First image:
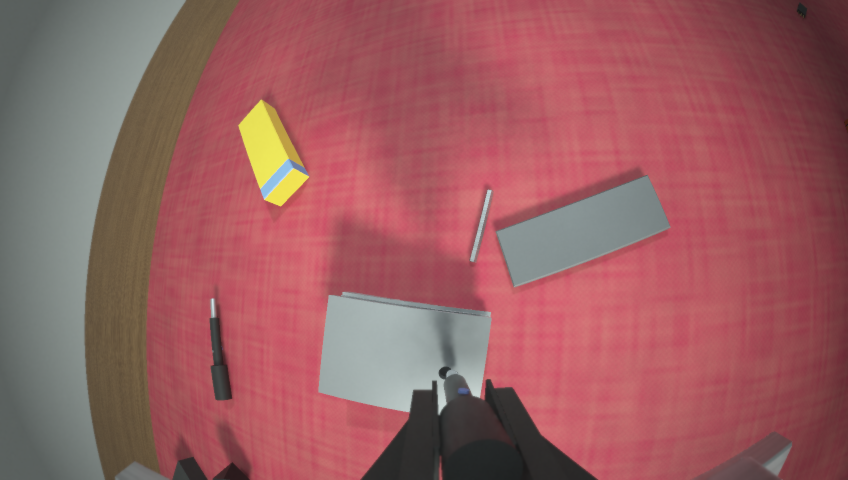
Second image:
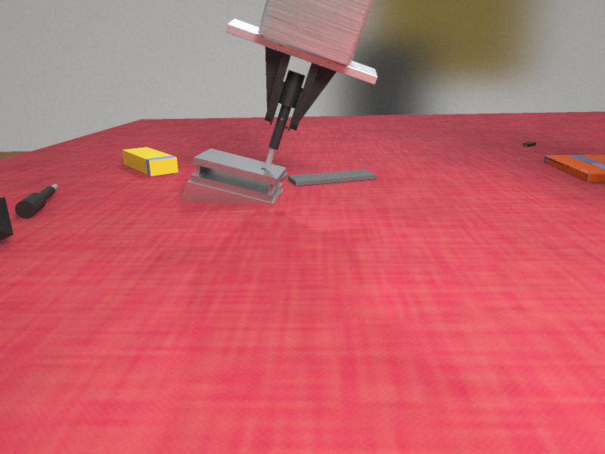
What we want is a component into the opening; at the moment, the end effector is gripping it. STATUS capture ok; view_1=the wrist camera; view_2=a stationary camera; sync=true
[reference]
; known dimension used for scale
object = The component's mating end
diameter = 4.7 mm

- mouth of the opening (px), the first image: (445,373)
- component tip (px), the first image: (452,375)
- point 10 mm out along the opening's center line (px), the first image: (444,379)
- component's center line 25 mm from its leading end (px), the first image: (458,394)
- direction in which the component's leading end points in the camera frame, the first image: [0.02, 0.19, 0.98]
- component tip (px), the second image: (267,165)
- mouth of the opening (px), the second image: (263,168)
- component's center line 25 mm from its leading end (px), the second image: (277,134)
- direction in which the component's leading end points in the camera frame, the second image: [-0.32, 0.90, 0.31]
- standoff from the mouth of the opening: 4 mm
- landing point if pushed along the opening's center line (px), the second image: (266,169)
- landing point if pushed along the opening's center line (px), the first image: (452,373)
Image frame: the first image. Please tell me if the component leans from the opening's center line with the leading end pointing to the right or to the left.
left
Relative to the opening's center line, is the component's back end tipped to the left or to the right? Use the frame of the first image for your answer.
right
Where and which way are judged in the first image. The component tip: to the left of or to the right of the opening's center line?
right
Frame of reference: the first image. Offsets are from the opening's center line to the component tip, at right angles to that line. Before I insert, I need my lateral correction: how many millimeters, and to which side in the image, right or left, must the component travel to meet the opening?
3 mm, left
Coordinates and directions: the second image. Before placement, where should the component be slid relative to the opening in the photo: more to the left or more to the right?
It should be slid more to the left.
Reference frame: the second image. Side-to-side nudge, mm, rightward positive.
-3 mm
